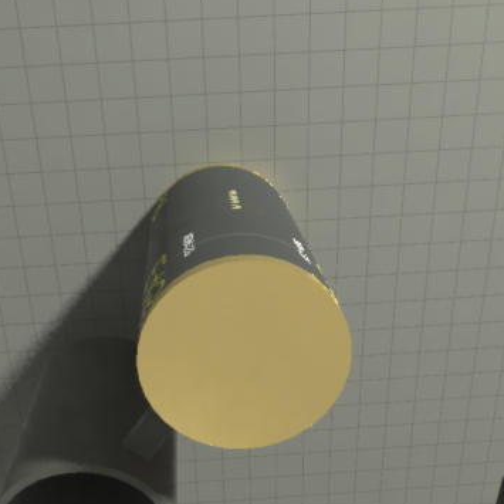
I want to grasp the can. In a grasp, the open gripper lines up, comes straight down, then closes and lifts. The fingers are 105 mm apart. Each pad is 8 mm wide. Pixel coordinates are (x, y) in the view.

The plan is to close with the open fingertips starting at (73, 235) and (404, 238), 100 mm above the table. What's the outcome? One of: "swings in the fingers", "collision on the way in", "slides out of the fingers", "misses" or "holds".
slides out of the fingers
